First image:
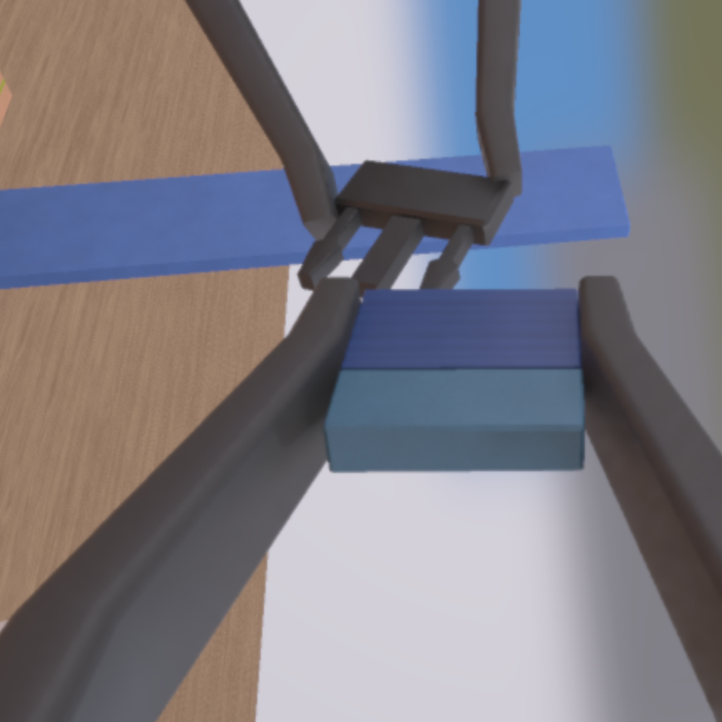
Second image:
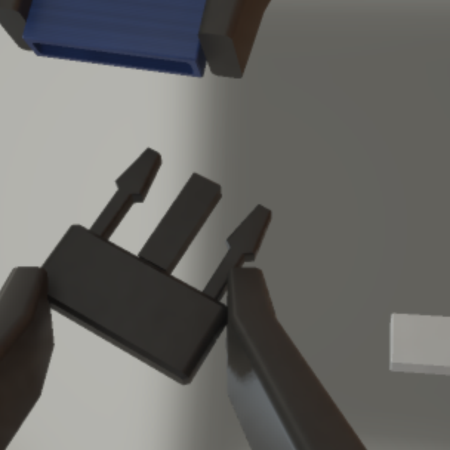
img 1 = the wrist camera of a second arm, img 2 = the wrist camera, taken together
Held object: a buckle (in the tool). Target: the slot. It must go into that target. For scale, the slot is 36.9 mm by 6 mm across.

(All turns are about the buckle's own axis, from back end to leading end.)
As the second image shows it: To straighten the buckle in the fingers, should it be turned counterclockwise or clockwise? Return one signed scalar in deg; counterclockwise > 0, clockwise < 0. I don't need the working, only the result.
-4

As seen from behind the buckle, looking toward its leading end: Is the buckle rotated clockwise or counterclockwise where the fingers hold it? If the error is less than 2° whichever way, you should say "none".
Counterclockwise
